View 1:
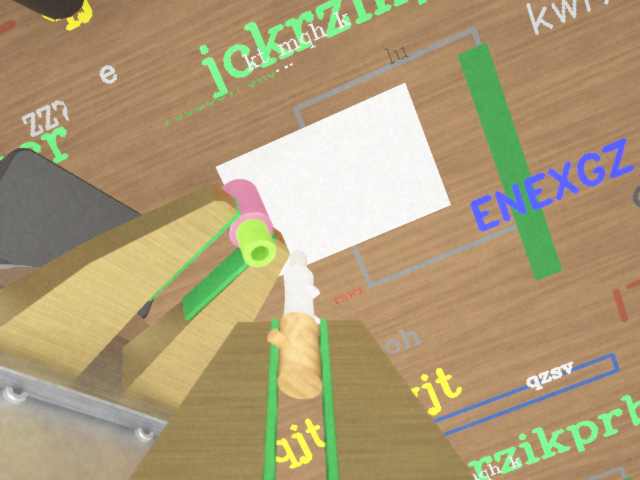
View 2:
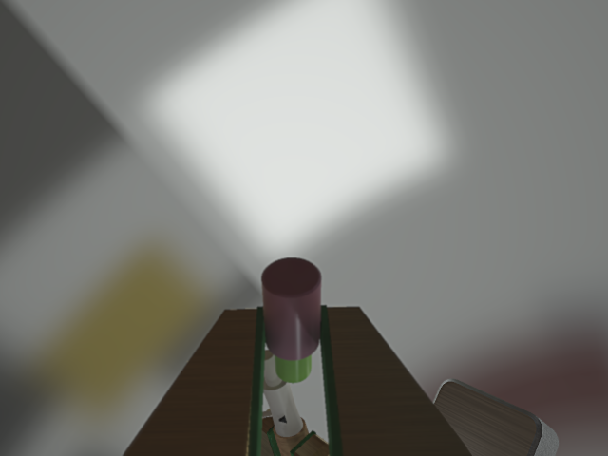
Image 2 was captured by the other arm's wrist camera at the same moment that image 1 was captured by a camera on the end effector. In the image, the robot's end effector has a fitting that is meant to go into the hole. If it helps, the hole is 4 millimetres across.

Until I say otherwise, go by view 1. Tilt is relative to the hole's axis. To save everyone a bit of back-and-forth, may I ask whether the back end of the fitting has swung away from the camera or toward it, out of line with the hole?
Toward
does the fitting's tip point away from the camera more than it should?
yes
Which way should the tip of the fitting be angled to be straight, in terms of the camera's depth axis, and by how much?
Toward the camera, 7°
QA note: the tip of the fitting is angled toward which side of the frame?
Right
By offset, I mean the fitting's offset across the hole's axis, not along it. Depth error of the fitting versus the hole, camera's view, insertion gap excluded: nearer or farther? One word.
farther
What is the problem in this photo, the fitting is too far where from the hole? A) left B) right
B
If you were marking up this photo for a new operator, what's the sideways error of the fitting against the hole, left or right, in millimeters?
Right, 7.3 mm
